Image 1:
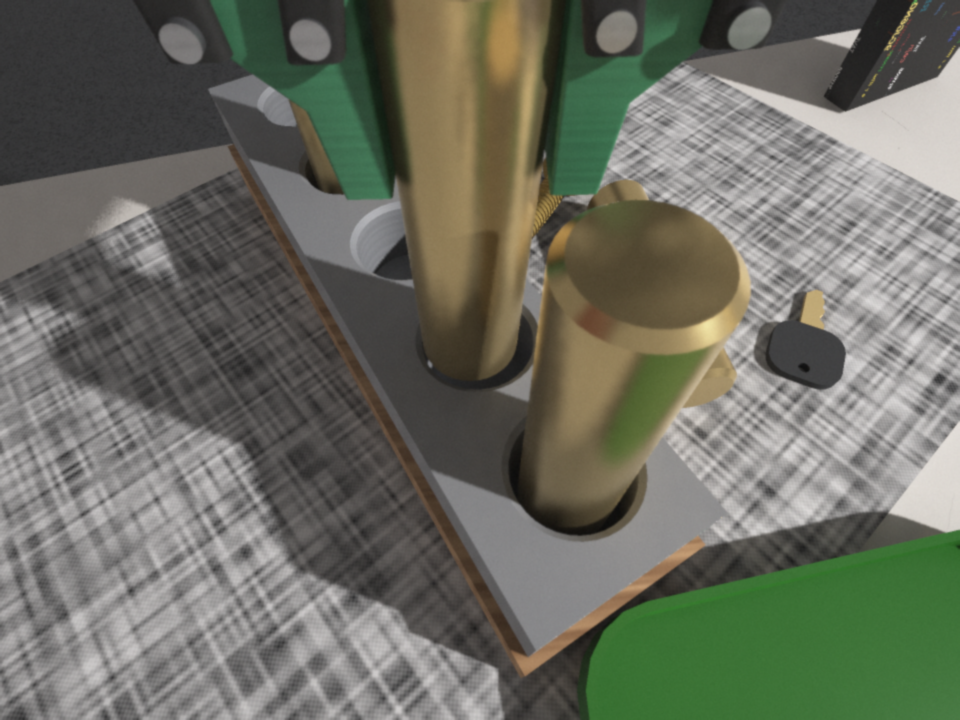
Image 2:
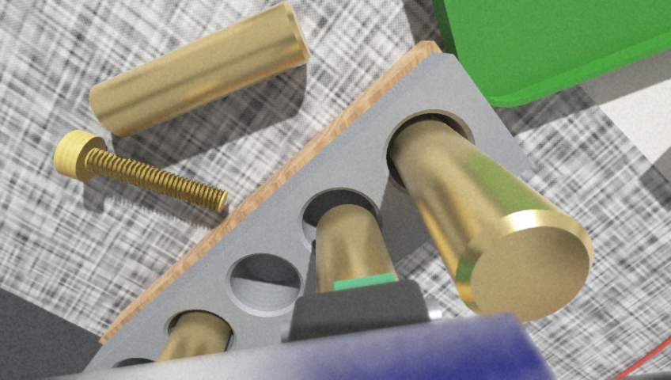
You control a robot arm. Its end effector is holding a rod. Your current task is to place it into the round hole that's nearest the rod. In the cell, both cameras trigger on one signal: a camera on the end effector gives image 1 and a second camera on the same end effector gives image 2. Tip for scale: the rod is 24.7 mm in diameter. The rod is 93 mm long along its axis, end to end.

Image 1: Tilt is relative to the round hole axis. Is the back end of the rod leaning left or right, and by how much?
Right, 2°

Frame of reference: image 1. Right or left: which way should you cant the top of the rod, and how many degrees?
Left, 2 degrees

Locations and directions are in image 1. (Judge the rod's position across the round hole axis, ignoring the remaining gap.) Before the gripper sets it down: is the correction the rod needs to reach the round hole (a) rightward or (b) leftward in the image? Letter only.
a

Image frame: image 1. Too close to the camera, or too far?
Too close.

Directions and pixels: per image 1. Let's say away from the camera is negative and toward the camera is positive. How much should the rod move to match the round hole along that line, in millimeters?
-2.2 mm

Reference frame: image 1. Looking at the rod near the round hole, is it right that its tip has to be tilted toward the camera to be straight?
Yes

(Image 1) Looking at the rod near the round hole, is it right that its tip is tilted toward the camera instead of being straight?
No

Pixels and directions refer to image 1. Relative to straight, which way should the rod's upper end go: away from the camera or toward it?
Its upper end should go away from the camera.
